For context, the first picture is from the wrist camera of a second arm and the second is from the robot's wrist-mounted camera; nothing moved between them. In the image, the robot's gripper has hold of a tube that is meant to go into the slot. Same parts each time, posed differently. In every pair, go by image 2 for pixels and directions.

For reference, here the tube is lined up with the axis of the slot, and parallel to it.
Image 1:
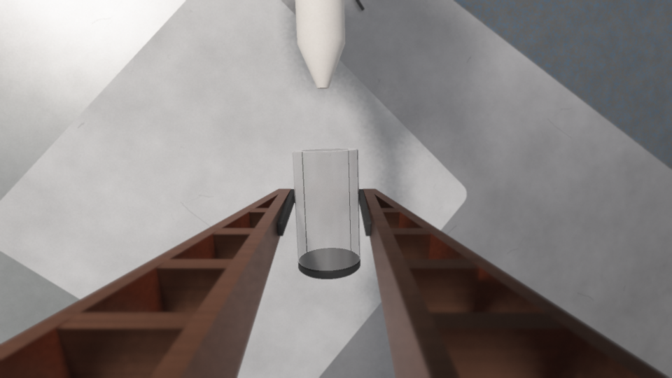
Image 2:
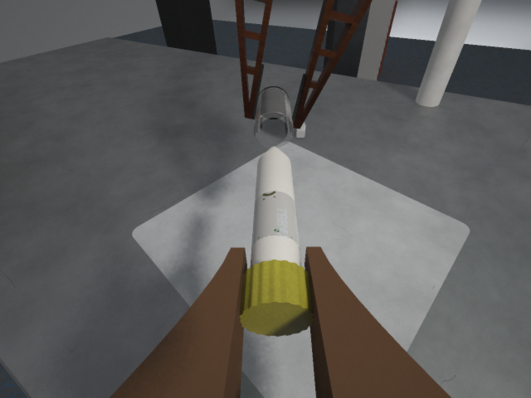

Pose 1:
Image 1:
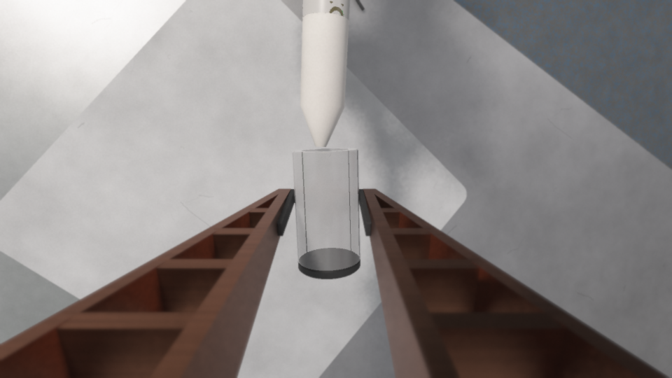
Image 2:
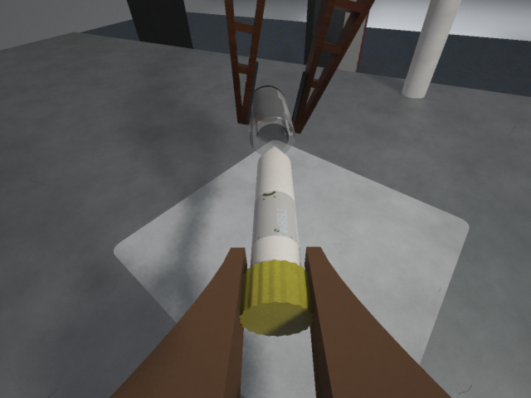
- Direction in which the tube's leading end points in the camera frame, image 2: [0.00, -0.64, 0.77]

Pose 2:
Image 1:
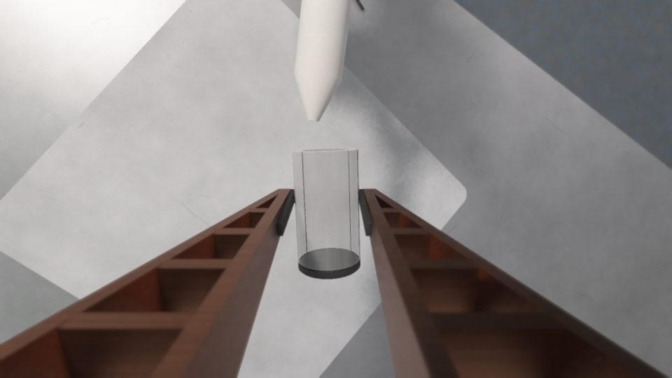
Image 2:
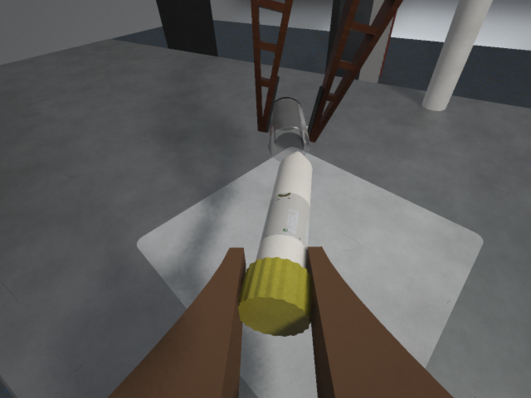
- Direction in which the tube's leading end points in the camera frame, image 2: [0.15, -0.60, 0.78]

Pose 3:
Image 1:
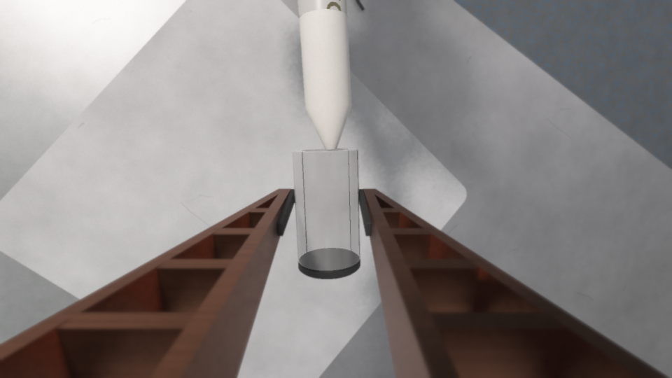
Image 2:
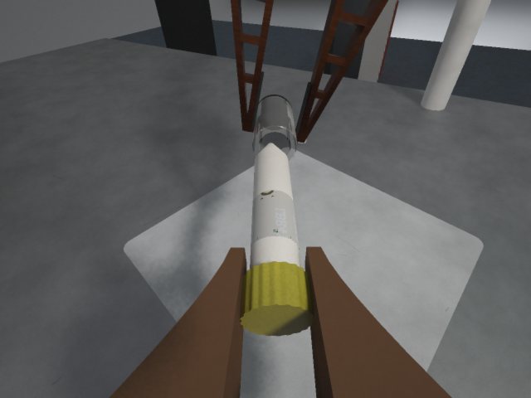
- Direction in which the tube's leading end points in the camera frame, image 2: [-0.02, -0.66, 0.75]

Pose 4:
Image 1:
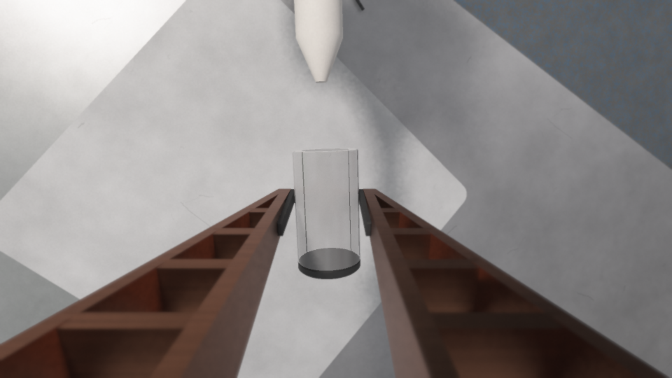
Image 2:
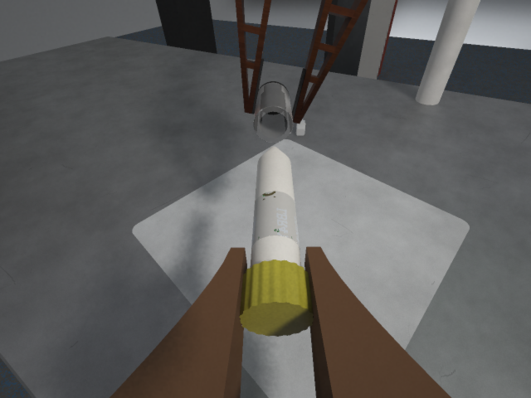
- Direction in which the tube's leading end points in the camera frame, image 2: [0.00, -0.64, 0.77]
